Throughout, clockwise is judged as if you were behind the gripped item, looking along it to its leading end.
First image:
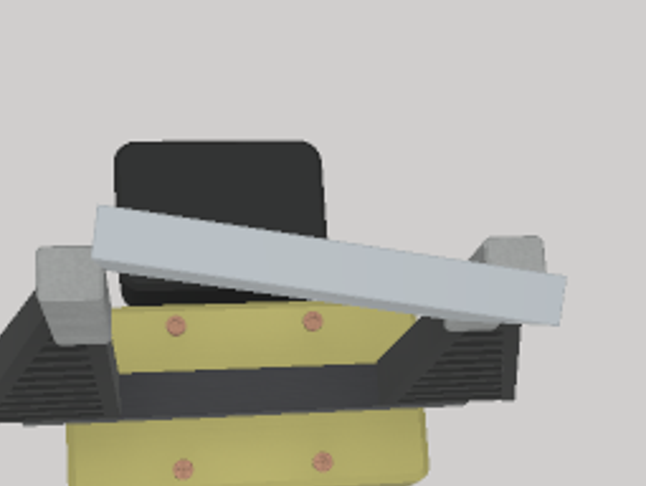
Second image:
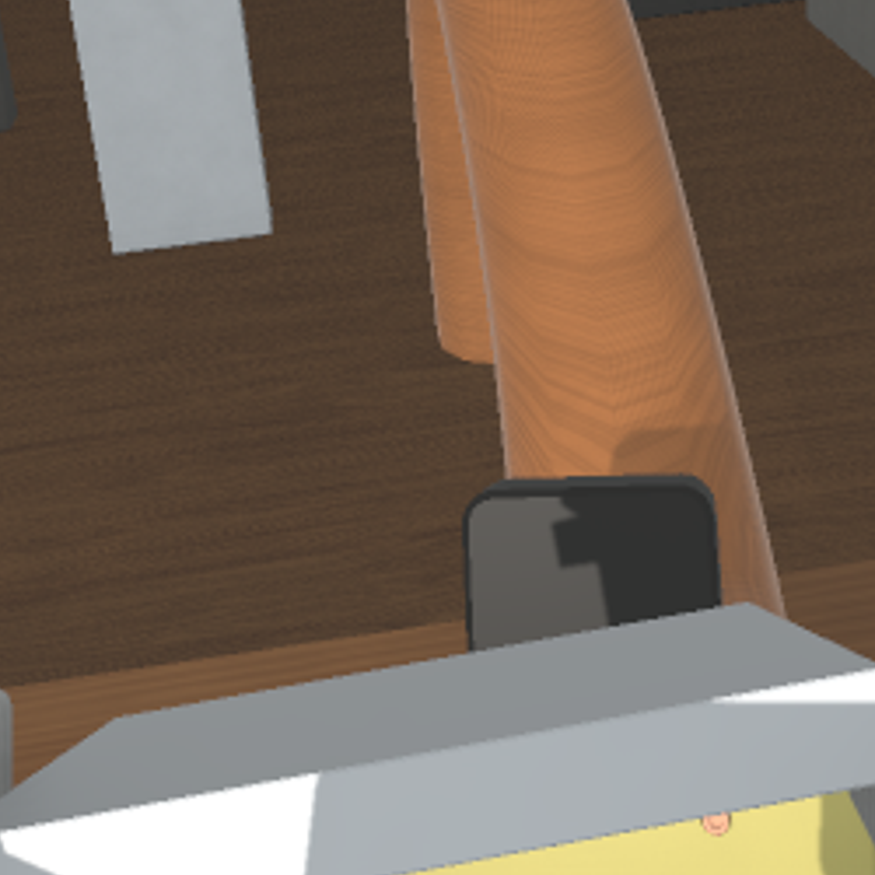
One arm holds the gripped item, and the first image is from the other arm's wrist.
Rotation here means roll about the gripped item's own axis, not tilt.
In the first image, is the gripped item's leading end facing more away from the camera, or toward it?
toward
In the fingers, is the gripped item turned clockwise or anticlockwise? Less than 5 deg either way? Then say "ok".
anticlockwise
